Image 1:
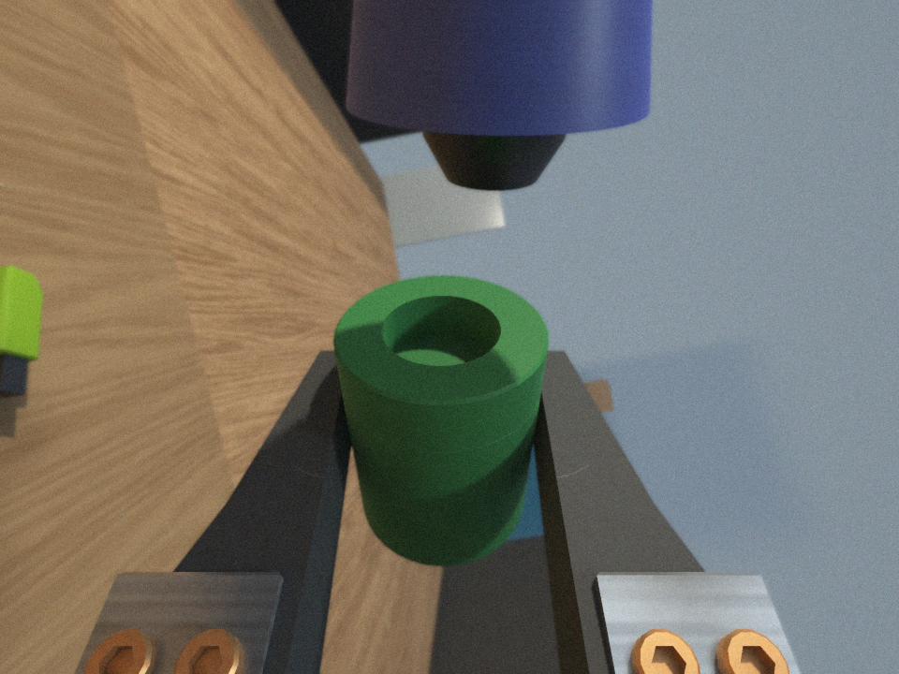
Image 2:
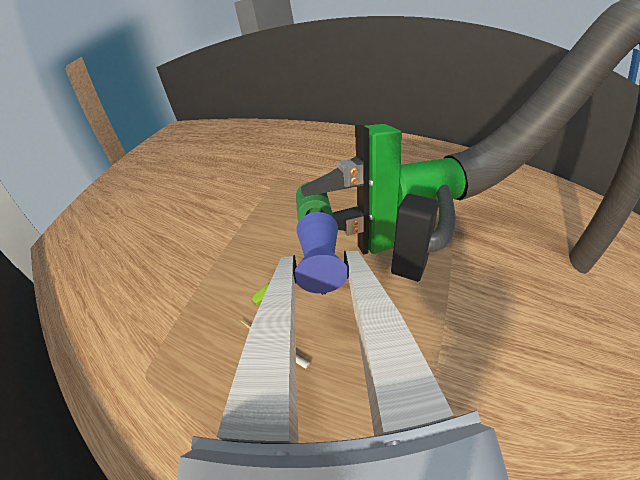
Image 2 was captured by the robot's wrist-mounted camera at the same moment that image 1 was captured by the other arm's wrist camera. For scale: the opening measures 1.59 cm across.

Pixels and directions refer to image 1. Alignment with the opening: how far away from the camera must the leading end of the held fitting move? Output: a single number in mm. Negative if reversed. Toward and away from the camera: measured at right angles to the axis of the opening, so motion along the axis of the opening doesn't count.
-0.2

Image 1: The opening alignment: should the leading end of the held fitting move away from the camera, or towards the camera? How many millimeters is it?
0.2 mm towards

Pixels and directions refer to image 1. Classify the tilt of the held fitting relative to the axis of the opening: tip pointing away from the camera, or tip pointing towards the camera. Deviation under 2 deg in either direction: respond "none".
towards

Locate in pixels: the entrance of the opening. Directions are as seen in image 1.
(441, 327)

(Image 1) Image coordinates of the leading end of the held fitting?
(491, 176)

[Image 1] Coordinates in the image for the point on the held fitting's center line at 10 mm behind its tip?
(496, 71)

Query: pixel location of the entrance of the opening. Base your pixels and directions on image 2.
(314, 216)

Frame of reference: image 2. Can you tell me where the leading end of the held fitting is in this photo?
(316, 224)

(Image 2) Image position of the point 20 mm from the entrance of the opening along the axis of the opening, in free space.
(317, 230)

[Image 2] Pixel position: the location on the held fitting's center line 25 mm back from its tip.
(318, 245)

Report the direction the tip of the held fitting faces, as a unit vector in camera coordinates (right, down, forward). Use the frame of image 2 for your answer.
[-0.06, -0.61, 0.79]

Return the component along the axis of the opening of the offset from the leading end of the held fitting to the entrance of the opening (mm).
20.2

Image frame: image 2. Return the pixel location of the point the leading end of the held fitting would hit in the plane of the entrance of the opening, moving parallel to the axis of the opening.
(314, 210)

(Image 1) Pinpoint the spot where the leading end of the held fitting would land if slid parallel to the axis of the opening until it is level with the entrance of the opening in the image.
(483, 327)
